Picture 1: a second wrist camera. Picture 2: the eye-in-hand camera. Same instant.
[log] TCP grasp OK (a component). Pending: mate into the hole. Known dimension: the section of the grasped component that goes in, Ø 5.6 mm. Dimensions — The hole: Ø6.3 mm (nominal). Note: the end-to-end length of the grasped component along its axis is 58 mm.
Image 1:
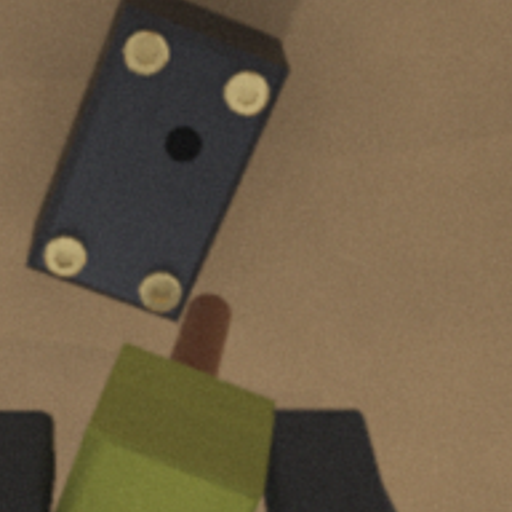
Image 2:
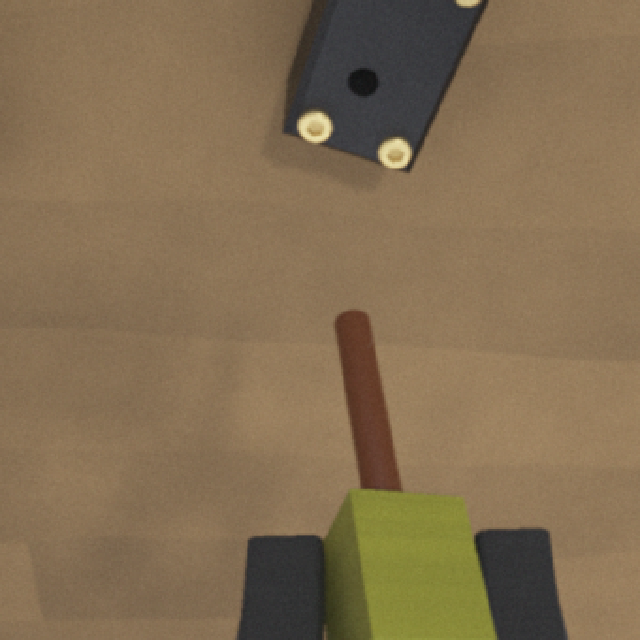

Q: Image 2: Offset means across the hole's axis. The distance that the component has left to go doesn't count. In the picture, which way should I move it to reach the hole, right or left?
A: right
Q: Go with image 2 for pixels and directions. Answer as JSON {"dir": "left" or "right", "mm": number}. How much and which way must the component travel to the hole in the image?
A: {"dir": "right", "mm": 1.7}
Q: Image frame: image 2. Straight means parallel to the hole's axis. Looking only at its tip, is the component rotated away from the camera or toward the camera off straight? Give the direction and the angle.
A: Toward the camera, 4°
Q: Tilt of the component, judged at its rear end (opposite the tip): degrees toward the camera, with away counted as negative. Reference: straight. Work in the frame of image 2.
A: -4°
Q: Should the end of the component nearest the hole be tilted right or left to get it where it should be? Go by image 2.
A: right
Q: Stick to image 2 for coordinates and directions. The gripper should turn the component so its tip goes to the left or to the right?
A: So the tip goes to the right.
